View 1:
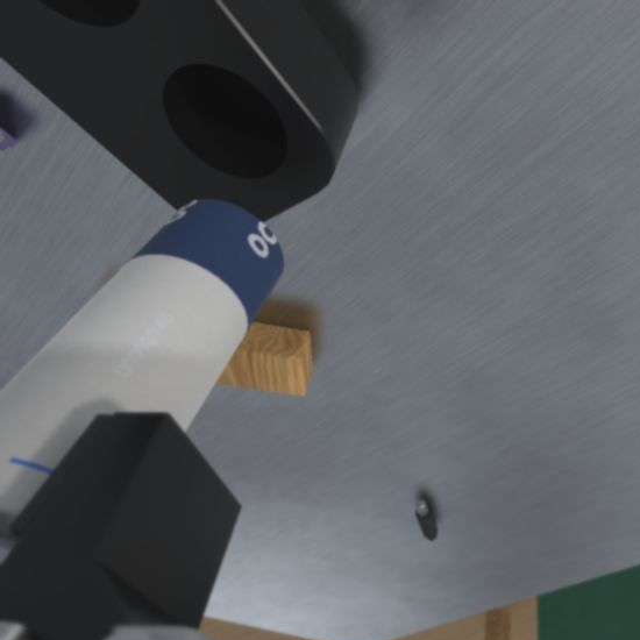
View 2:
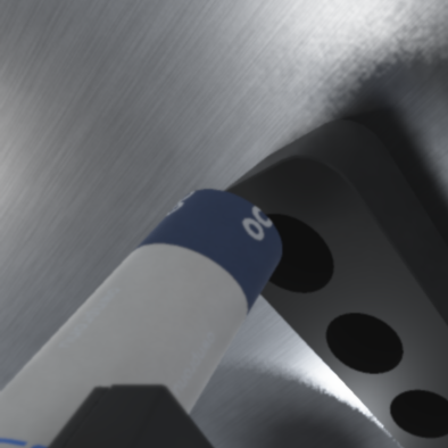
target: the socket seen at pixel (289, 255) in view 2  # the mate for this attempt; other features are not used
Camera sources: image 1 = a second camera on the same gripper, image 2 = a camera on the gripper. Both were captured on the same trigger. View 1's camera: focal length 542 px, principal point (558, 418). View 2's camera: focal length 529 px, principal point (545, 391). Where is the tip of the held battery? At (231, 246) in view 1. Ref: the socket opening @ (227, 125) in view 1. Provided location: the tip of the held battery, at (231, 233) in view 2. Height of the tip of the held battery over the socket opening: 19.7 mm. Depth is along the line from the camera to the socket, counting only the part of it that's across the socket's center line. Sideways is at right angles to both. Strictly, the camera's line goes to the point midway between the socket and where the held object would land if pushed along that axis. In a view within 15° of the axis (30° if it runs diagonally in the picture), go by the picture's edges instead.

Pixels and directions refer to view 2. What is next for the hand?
Tilt the held battery's back end 6° left, pivoting on its leading end. Move the held battery 11.8 mm right and 10.0 mm farther from the camera. Then slide it straight in.
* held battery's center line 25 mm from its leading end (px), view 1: (174, 320)
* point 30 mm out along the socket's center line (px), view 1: (171, 206)
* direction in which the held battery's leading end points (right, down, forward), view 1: [0.00, -0.74, 0.67]
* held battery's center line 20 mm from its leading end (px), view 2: (190, 289)
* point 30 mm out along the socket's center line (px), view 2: (235, 319)
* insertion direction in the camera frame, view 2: [0.04, -0.67, 0.74]
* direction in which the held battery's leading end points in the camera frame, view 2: [0.00, -0.74, 0.67]
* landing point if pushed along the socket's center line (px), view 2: (270, 197)
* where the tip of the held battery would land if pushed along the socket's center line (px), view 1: (258, 195)

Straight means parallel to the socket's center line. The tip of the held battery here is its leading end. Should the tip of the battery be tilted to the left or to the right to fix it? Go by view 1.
The tip should be tilted to the left.

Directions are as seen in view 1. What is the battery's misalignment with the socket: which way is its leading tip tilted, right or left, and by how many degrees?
Right, 6 degrees
